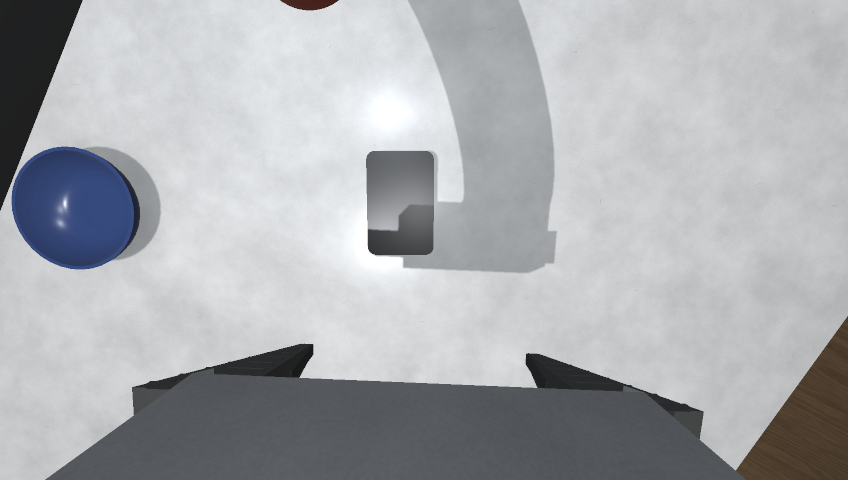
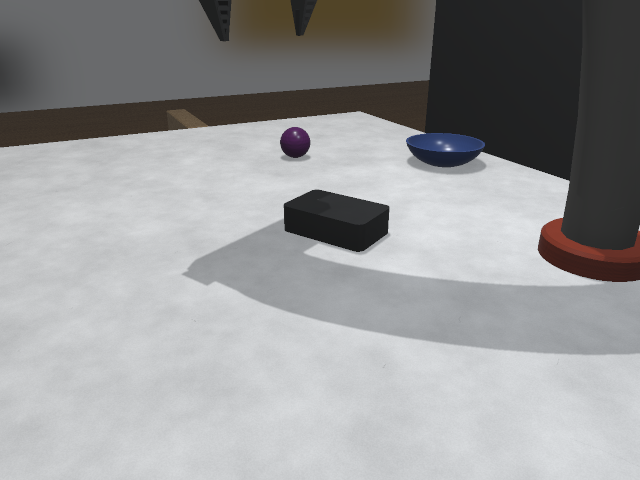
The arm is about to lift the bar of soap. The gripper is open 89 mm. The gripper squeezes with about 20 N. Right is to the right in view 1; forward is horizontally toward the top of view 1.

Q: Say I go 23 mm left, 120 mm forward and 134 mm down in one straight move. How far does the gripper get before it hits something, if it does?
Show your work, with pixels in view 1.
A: Path of the gripper's tip: (419, 354) to (393, 131)
Height above the table: 172 mm to 38 mm
Nothing is in the way.
Answer: All the way
